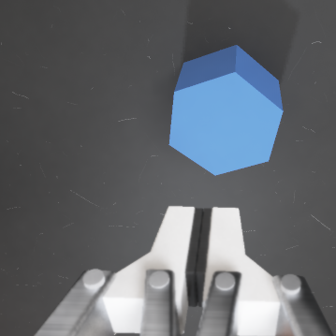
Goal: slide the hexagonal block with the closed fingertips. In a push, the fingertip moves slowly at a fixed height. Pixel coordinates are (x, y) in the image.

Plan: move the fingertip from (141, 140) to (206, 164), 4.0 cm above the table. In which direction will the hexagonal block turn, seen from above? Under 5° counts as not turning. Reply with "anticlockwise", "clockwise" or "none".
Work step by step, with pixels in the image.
In the image, it goes mostly right.
The center of mass is at (225, 111). Projected to the push's height, it's at (224, 124).
The push's line passes below the center of mass.
Pushing right, below the center of mass, turns it counterclockwise.
Answer: anticlockwise
